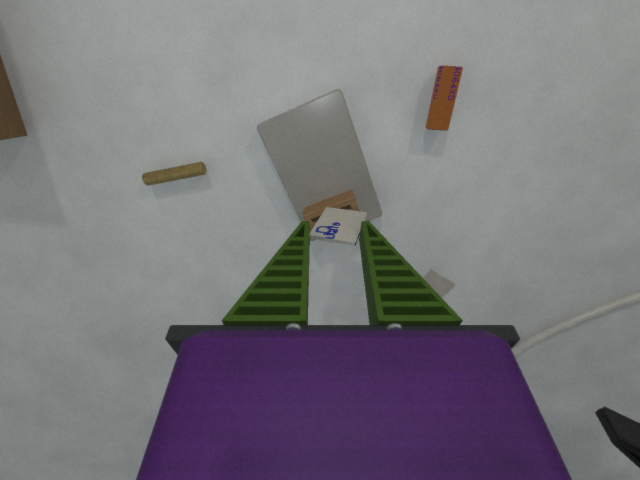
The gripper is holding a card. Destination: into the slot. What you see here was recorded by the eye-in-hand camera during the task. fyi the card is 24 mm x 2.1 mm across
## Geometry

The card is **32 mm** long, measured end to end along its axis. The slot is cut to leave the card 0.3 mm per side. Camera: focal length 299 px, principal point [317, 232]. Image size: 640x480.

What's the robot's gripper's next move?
Swing the card's back end 18.7 deg right and 2.9 deg to the near side, pivoting on its leading end. Roll it 22.1 deg counterclockwise, as seen from its back end. Move the card 9.1 mm left and 2.1 mm to the far side. Then slide it straight in.

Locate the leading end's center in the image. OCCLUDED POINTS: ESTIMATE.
[346, 211]

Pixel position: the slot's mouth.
[331, 214]

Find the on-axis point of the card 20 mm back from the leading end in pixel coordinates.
[337, 228]

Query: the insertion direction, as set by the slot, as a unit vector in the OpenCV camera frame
[0.00, -0.44, 0.90]

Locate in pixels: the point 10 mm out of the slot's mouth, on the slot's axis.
[331, 221]

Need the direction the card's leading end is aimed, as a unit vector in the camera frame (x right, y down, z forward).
[0.31, -0.51, 0.80]

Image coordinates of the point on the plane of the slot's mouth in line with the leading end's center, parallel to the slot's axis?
[345, 208]

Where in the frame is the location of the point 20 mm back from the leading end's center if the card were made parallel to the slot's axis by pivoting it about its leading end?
[349, 225]

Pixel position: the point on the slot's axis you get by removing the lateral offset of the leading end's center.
[331, 217]
